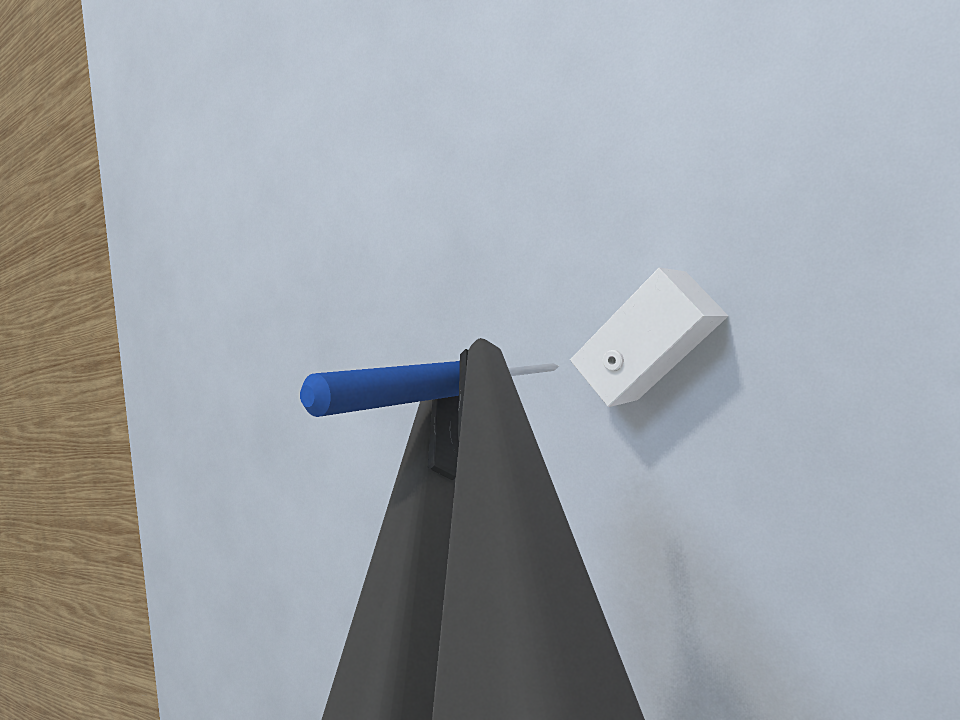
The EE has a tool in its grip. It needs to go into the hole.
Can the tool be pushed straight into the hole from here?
Yes. It's lined up and straight, so push it straight in.
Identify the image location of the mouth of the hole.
[611, 360]
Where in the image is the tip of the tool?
[558, 366]
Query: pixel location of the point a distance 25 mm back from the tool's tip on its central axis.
[507, 372]
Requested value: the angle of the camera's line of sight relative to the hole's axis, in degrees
25
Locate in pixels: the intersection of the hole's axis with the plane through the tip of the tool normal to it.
[558, 367]
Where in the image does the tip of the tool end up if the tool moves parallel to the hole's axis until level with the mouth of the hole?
[611, 359]
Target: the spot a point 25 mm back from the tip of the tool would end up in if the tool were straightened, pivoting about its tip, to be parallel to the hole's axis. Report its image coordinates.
[508, 372]
